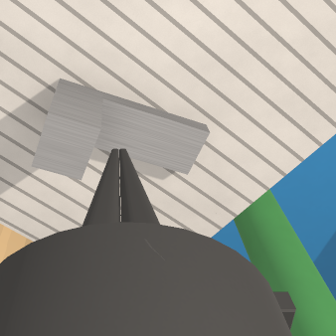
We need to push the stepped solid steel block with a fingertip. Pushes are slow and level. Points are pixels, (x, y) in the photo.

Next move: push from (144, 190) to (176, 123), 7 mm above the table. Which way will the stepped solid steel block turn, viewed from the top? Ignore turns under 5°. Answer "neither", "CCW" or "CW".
CCW
